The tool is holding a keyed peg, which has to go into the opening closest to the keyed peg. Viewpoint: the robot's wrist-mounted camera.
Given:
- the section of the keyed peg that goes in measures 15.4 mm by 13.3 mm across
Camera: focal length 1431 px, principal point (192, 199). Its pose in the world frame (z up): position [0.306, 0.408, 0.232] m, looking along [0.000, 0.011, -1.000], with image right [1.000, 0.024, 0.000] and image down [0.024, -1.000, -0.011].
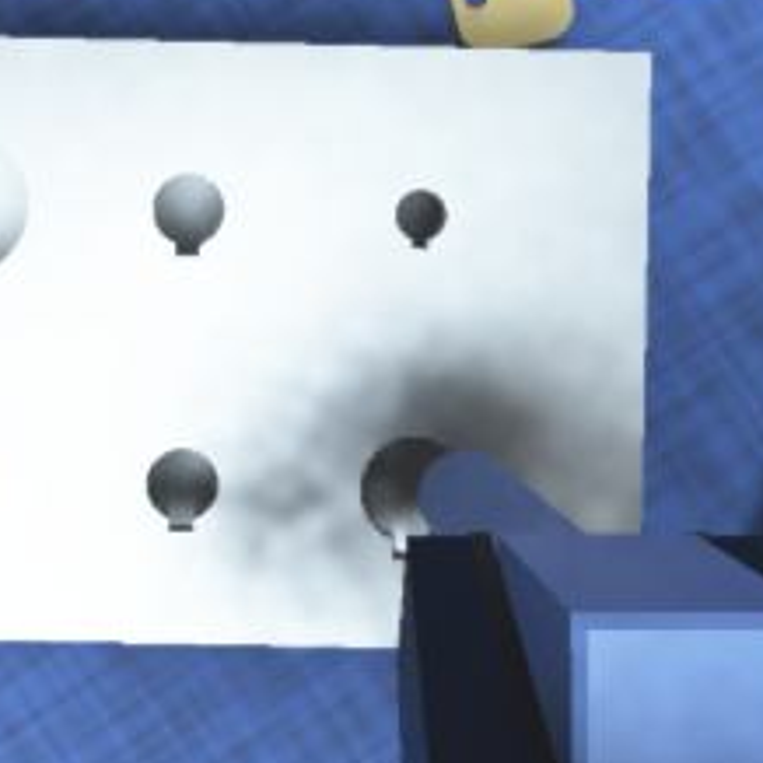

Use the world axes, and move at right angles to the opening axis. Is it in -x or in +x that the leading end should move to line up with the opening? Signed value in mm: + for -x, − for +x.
6.3
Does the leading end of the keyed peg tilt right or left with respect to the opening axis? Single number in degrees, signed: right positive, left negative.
0
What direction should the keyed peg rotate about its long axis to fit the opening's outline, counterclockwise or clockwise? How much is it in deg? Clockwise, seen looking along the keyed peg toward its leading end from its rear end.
Clockwise, 1°
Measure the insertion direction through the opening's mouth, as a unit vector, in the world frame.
[0.00, 0.00, -1.00]
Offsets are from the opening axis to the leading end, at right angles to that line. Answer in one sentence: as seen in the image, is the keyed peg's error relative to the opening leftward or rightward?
Its error is rightward.
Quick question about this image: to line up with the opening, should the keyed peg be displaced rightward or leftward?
It should be displaced leftward.
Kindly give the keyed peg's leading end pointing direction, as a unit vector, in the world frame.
[0.00, 0.00, -1.00]
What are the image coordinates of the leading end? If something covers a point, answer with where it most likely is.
(464, 496)
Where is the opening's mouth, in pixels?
(414, 490)
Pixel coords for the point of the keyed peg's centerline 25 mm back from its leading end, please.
(503, 536)
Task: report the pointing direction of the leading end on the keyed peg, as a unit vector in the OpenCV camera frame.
[0.00, 0.01, 1.00]
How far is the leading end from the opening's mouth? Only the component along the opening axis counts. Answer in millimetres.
Can't tell exactly when looking along the axis: probably 0 to 15 mm. A side view would help.
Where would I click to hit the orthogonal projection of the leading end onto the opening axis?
(419, 495)
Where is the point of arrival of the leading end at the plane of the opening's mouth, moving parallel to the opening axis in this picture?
(459, 491)
